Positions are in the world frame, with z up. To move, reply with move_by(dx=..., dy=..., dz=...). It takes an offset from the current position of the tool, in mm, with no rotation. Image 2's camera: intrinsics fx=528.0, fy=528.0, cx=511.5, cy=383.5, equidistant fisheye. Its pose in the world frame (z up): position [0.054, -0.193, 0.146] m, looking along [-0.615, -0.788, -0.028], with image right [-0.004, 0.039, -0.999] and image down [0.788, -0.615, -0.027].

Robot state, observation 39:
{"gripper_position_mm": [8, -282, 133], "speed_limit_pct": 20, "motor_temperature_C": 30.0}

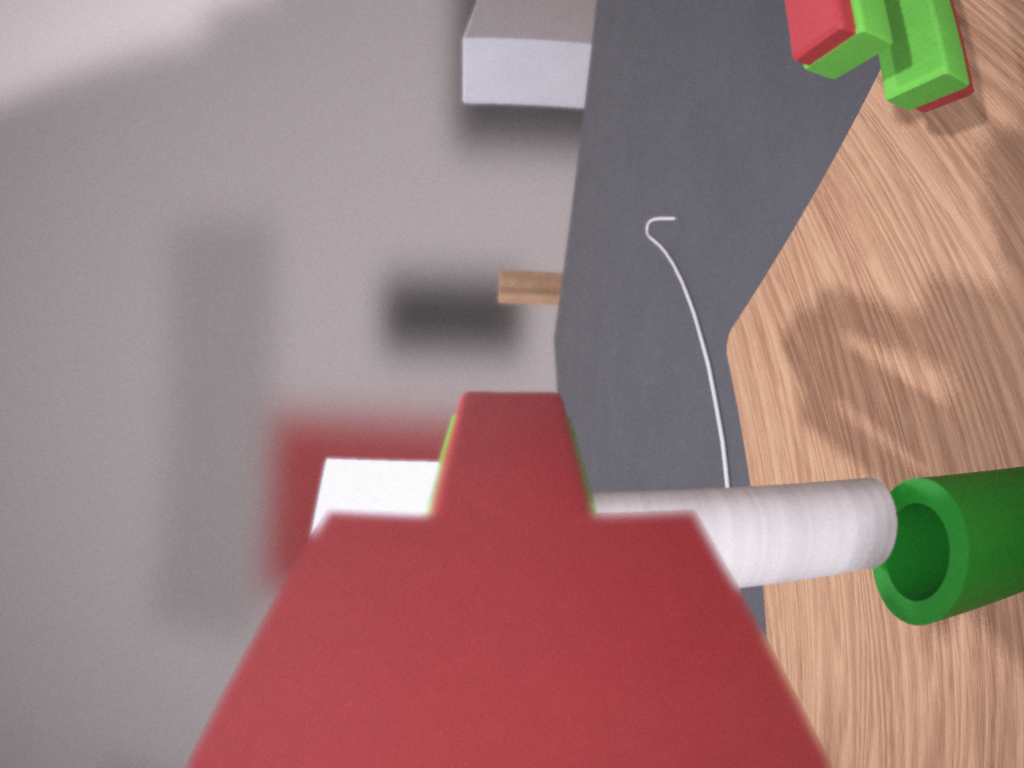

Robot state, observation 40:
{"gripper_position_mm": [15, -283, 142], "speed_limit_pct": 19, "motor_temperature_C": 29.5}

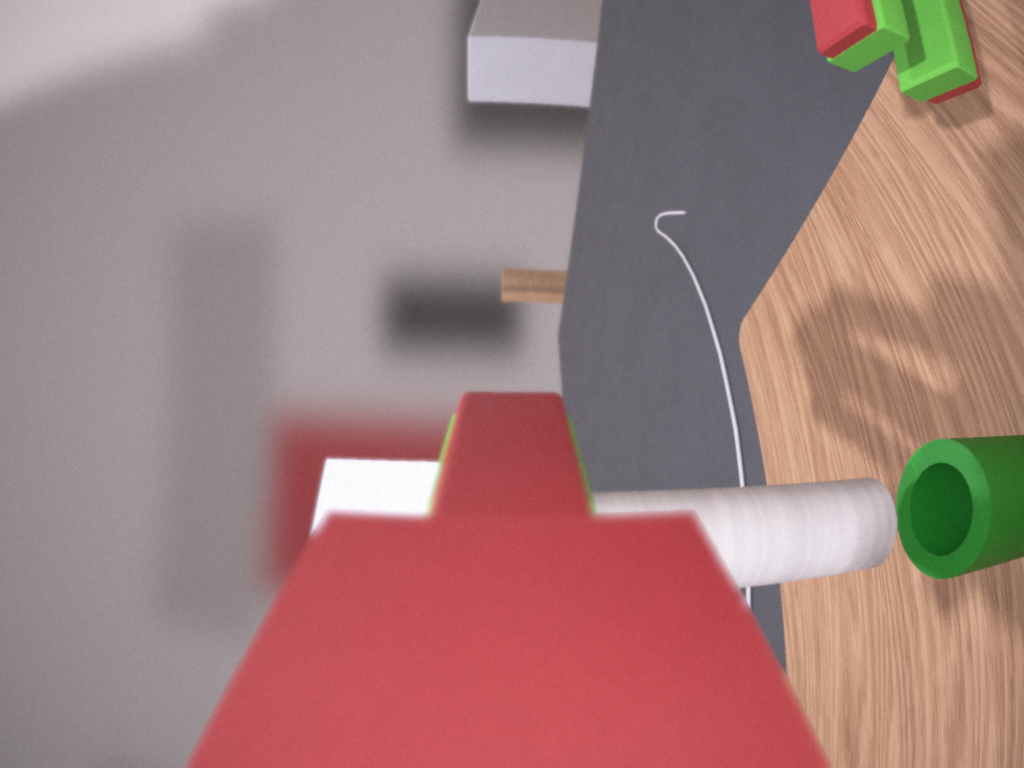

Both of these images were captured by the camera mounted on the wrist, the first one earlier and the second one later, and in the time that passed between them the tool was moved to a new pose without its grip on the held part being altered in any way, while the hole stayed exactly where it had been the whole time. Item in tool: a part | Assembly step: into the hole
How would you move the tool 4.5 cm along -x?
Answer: move_by(dx=-45, dy=0, dz=0)
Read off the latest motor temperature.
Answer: 29.5 C
